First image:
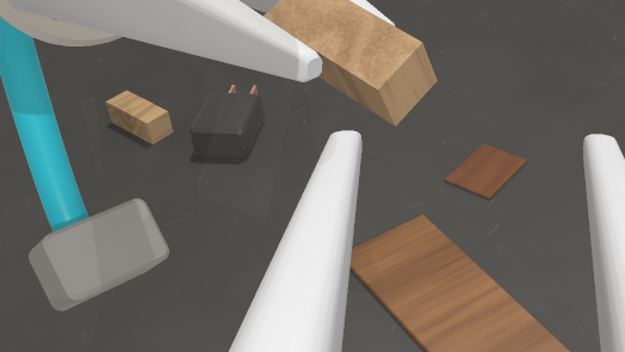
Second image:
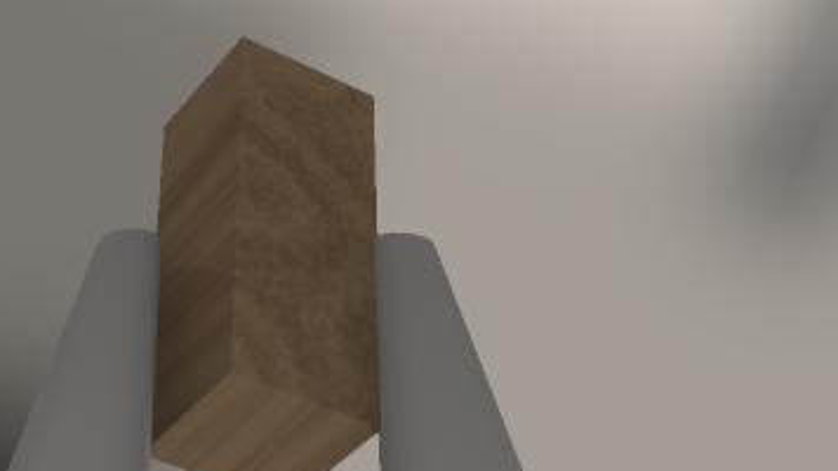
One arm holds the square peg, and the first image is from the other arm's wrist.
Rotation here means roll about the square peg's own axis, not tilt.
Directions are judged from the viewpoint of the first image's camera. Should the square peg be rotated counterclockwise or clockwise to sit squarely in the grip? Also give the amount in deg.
clockwise, 31°

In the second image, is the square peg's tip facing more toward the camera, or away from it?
away
